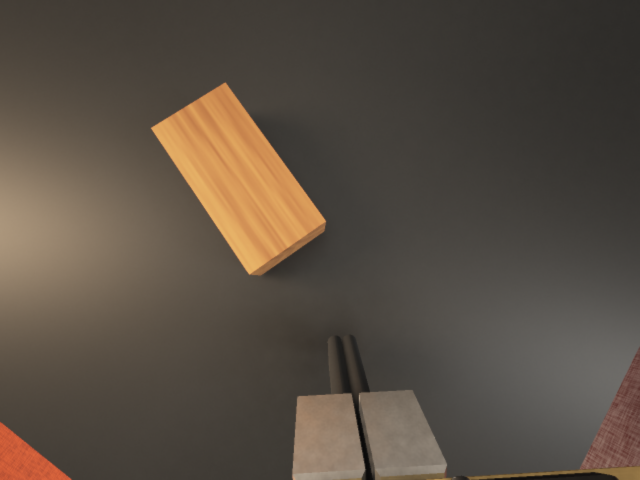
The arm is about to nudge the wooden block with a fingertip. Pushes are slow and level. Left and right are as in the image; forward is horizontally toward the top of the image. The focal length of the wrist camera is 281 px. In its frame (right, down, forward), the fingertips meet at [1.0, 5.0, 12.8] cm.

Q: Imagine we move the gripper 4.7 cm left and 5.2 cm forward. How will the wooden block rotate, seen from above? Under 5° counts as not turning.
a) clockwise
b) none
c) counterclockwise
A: a

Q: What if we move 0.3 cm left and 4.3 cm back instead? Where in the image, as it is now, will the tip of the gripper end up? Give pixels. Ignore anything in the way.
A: [336, 452]

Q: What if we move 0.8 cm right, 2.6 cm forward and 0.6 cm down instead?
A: [355, 290]

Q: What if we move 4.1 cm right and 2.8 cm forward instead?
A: [428, 285]
